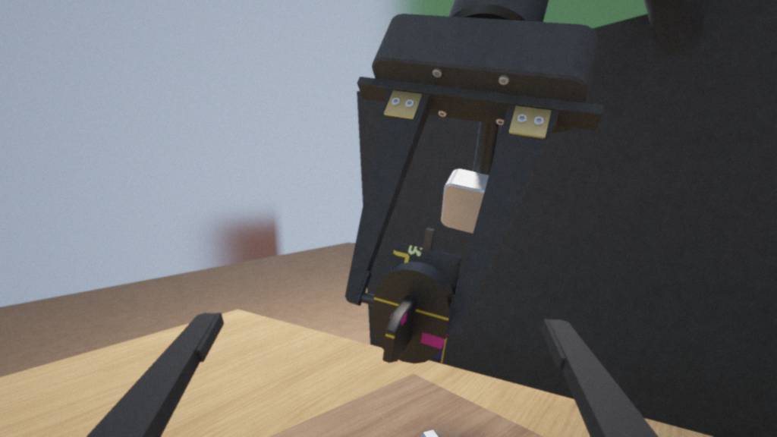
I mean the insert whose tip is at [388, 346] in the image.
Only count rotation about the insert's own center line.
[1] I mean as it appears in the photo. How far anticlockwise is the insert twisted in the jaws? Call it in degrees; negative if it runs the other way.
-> 1
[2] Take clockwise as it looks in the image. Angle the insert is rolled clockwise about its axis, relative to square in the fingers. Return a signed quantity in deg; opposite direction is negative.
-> -1
